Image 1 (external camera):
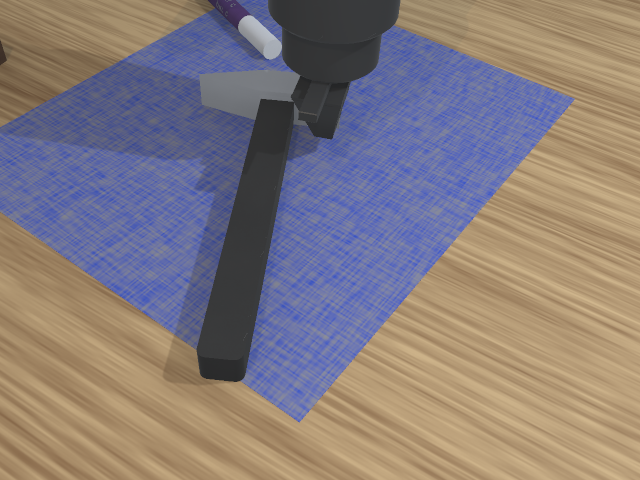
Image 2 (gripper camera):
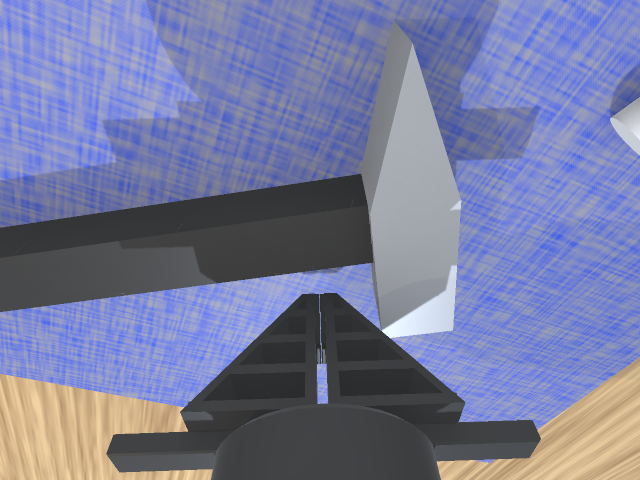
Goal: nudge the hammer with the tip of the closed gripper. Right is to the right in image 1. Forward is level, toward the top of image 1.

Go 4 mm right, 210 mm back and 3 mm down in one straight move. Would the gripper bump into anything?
No.
